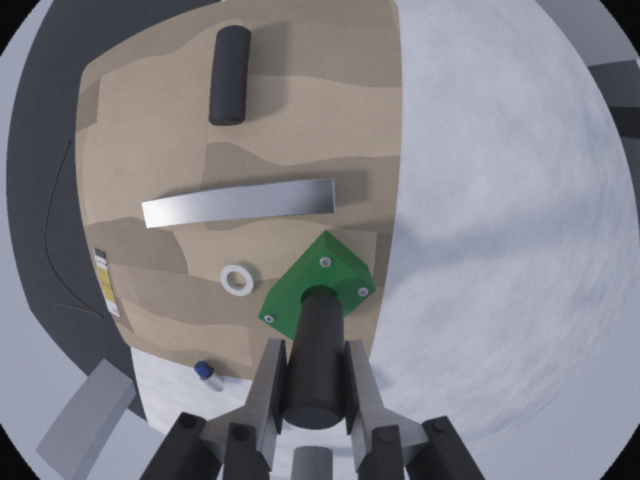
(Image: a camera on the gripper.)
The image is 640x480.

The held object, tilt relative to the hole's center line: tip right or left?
right

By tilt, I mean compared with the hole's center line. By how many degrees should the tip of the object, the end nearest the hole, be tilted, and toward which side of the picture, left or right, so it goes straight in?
2° to the left

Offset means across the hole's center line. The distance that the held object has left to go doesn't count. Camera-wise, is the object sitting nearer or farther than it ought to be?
nearer

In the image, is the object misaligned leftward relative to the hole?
No

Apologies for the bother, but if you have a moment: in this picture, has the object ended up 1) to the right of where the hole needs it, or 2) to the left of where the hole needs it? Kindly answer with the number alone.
1

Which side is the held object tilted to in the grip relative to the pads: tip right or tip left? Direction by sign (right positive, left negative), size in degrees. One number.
4
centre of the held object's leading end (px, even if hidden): (322, 308)
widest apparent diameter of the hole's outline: 40 px
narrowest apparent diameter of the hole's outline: 32 px
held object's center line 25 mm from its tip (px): (319, 341)
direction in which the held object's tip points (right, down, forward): [0.07, -0.32, 0.95]
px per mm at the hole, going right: 1.8
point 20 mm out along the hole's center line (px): (319, 324)
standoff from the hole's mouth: 8.8 mm
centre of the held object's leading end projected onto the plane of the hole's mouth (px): (322, 299)
